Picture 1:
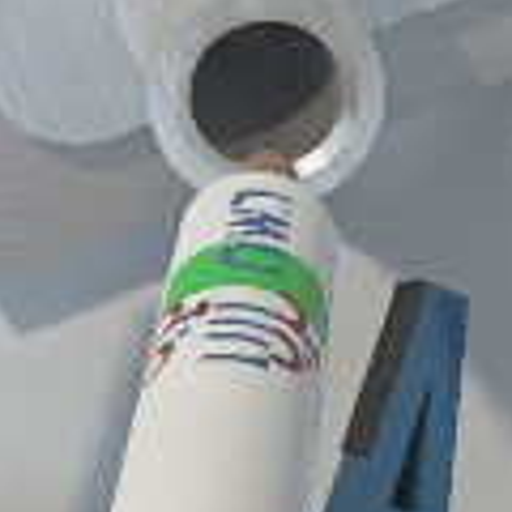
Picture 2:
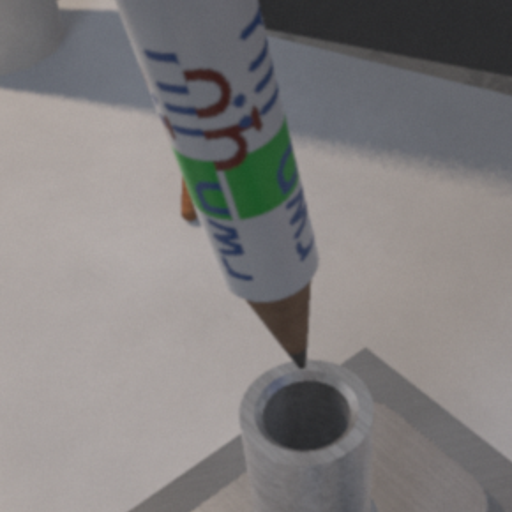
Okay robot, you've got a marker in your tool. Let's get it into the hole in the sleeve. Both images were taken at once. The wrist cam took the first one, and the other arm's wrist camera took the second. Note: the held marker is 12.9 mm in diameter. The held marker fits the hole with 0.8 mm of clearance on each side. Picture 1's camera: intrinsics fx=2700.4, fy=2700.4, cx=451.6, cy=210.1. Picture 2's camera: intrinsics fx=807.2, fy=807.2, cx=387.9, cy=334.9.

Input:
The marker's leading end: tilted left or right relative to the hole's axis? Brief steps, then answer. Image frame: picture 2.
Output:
Leading end at [302, 365]
50 mm back along its center line: [213, 82]
If it were straight, that would be at [280, 57]
The difference has a component of 67.9 px left
At about 9.61 px/mm, that's 67.9 / 9.61 = 7.1 mm
Its rear end leans asin(7.1 / 50) = 8° that way, so its leading end points right
Answer: Right
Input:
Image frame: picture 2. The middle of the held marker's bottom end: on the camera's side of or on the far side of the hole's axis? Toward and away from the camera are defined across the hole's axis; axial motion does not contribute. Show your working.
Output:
Picture 2: leading end at [302, 365], hole at [306, 409]
Picture 1: leading end at [275, 145], hole at [267, 99]
Let g be the gap along the axis, d the offset away from picture 2's camera, and s the offset to the right in picture 2
s ≈ -0.2 mm
In picture 2 it looks 6.7 mm out along the axis: 0.62 g + 0.79 d = 6.7
In picture 1 it looks 4.2 mm out along the axis: 0.33 g - 0.81 d + 0.49 s = 4.2
Solving: g = 11.6 mm, d = -0.6 mm
Answer: Camera's side
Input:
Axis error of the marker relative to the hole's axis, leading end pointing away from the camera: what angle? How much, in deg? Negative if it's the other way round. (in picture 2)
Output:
4
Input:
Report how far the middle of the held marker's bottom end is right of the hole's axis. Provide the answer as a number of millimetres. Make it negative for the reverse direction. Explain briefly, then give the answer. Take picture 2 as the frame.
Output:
Leading end at [302, 365], hole at [306, 409]
Gap along the axis ≈ 11.6 mm
Pushed straight in, it lands at [305, 412]
Its miss has a component of 1.5 px left
Scale that way ≈ 6.19 px/mm
Offset = 1.5 / 6.19 = 0.2 mm
Answer: -0.2
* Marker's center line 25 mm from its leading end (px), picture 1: [256, 257]
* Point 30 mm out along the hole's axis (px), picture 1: [301, 213]
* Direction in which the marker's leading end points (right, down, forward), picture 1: [0.00, -0.38, 0.92]
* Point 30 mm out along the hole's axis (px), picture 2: [297, 273]
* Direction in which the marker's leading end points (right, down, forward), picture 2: [0.10, 0.62, 0.78]
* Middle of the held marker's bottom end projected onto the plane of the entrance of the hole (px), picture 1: [263, 104]
